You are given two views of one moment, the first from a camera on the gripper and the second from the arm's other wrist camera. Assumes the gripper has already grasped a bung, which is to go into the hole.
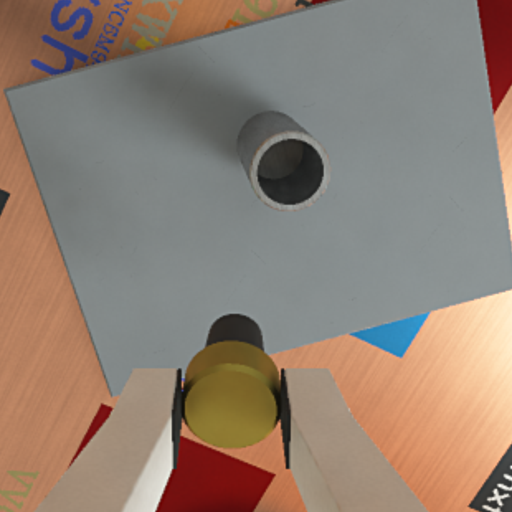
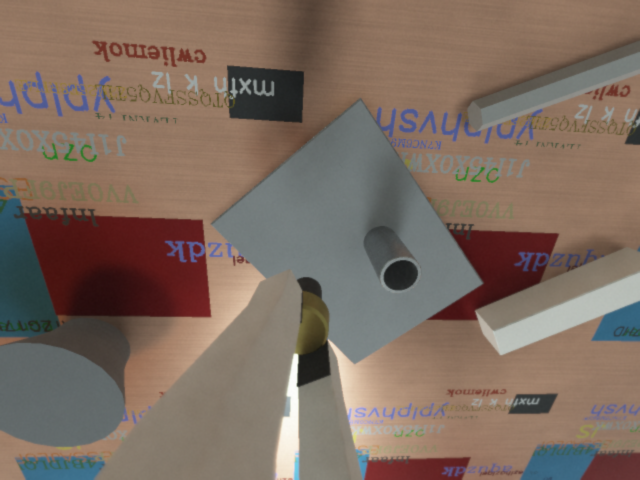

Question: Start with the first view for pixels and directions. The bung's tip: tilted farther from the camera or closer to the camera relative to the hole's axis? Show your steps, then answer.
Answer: Tip at (235, 337)
20 mm back along its center line: (232, 384)
If it were straight, that would be at (242, 377)
The difference has a component of 3.7 px farther from the camera
At about 4.17 px/mm, that's 3.7 / 4.17 = 0.9 mm
Its rear end leans asin(0.9 / 20) = 3° that way, so its tip points closer to the camera
=> Closer
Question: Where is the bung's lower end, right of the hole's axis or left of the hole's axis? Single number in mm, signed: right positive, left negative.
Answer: -25.3
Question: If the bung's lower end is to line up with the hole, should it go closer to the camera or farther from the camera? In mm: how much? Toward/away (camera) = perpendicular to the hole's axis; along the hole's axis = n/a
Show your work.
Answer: The first view: tip at (235, 337), hole at (290, 172)
The second view: tip at (306, 290), hole at (400, 275)
Let g be the gap along the axis, d the offset away from the first view's camera, and s the offset to the right in the first view
s ≈ -25.3 mm
In the first view it looks 24.1 mm out along the axis: 0.26 g + 0.92 d + 0.29 s = 24.1
In the second view it looks -13.8 mm out along the axis: 0.57 g + 0.15 d + 0.81 s = -13.8
Solving: g = 3.0 mm, d = 33.3 mm
=> Closer, 33.3 mm
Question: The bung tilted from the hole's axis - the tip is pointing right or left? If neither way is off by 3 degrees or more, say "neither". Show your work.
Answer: Tip at (235, 337)
20 mm back along its center line: (232, 384)
If it were straight, that would be at (242, 377)
The difference has a component of 12.4 px left
At about 4.64 px/mm, that's 12.4 / 4.64 = 2.7 mm
Its rear end leans asin(2.7 / 20) = 8° that way, so its tip points right
=> Right
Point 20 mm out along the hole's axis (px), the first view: (305, 192)
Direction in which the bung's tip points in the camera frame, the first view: [0.04, -0.37, 0.93]
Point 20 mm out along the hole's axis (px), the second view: (416, 301)
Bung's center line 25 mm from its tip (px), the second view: (299, 324)
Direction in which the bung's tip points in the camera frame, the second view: [0.06, -0.33, 0.94]
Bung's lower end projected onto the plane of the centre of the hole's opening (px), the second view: (306, 287)
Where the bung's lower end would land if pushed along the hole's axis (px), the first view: (234, 332)
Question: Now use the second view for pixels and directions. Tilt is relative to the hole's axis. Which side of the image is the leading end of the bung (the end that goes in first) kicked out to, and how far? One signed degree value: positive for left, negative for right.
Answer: -6°
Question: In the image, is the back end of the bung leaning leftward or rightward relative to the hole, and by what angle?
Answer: Leftward, 6°
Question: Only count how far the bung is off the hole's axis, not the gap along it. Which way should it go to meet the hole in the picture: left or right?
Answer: Right
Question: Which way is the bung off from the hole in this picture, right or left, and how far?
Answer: Left, 41.0 mm
